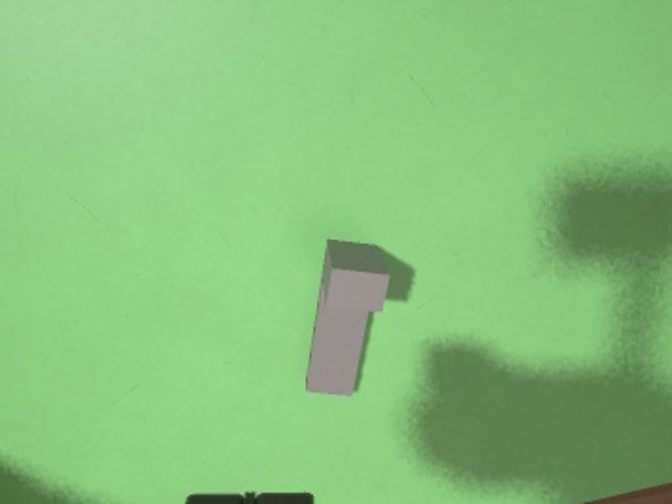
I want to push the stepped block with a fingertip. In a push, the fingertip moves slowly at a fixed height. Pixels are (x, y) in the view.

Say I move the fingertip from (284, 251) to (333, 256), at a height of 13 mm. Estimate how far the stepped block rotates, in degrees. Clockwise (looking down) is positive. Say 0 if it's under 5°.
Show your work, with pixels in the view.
In the view, it goes mostly right.
The center of mass is at (345, 305).
The push's line passes above the center of mass.
Pushing right, above the center of mass, turns it clockwise.
Answer: 27
